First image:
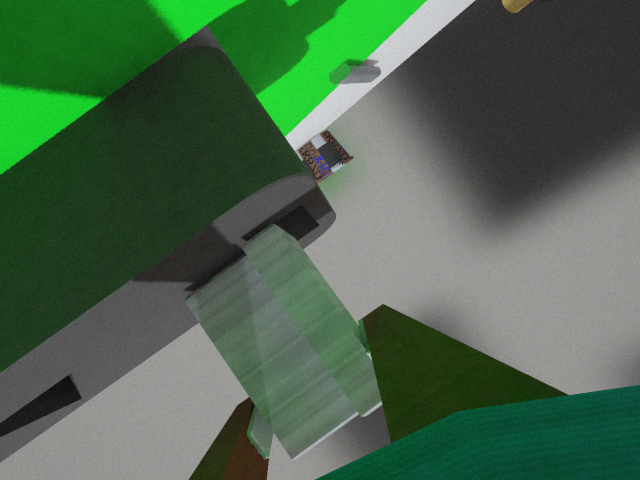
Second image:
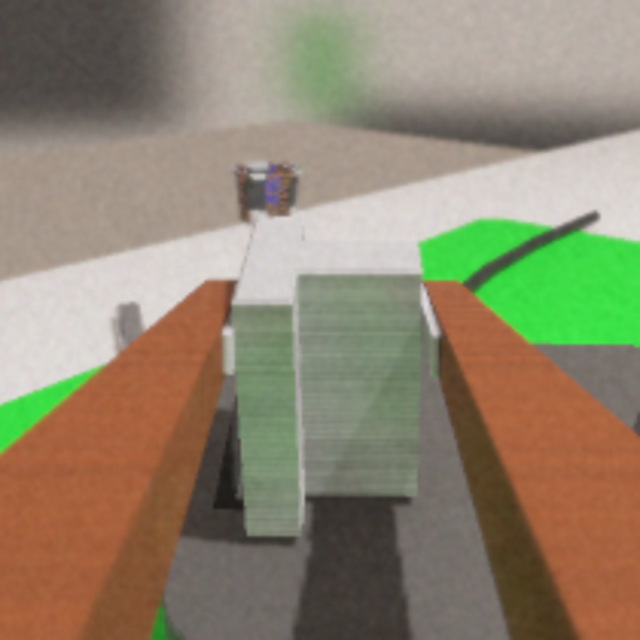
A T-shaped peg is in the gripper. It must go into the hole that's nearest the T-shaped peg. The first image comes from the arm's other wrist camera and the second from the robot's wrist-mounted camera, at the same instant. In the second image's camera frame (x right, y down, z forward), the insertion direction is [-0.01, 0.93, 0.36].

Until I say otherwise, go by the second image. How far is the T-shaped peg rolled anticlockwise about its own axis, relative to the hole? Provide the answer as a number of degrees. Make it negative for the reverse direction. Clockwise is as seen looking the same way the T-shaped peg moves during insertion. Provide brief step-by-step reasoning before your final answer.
Across its tip, its midline runs from (261, 475) to (411, 476)
Matched to the hole, that would run from (261, 476) to (411, 476)
So it's rolled about 0°
=> 0
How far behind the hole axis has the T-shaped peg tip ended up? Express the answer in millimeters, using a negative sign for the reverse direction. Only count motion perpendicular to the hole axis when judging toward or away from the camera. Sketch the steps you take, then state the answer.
The second image: tip at (336, 476), hole at (310, 442)
The first image: tip at (237, 264), hole at (260, 252)
Let g be the gap along the axis, d the offset away from the second image's camera, and s the offset to the right in the second image
s ≈ 4.2 mm
In the second image it looks -5.1 mm out along the axis: 0.74 g + 0.68 d - 0.01 s = -5.1
In the first image it looks -0.6 mm out along the axis: 0.98 g + 0.21 d + 0.04 s = -0.6
Solving: g = 1.1 mm, d = -8.6 mm
=> -8.6
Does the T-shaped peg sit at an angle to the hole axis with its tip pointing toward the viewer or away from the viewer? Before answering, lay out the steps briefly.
If it were straight, the T-shaped peg would be seen about 45° from end-on
It's seen about 47° from end-on
Its rear end leans 47 - 45 = 2° away from the viewer, so its tip points toward the viewer
=> Toward
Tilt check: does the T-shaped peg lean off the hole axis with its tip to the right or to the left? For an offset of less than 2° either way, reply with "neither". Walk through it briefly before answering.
Tip at (336, 476)
30 mm back along its center line: (332, 316)
If it were straight, that would be at (337, 320)
The difference has a component of 4.6 px to the left
At about 6.67 px/mm, that's 4.6 / 6.67 = 0.7 mm
Its rear end leans asin(0.7 / 30) = 1° that way, so its tip points to the right
=> neither
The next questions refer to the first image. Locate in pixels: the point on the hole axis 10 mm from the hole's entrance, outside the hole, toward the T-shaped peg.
(283, 287)
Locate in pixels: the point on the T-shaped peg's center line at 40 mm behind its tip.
(344, 417)
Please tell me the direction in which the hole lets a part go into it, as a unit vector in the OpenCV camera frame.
[-0.56, -0.81, 0.17]
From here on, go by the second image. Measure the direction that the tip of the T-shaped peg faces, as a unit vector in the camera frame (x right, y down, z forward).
[0.02, 0.95, 0.33]
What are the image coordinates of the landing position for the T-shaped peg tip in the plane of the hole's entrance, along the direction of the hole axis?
(336, 481)
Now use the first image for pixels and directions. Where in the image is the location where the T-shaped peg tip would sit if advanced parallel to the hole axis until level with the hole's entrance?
(234, 260)
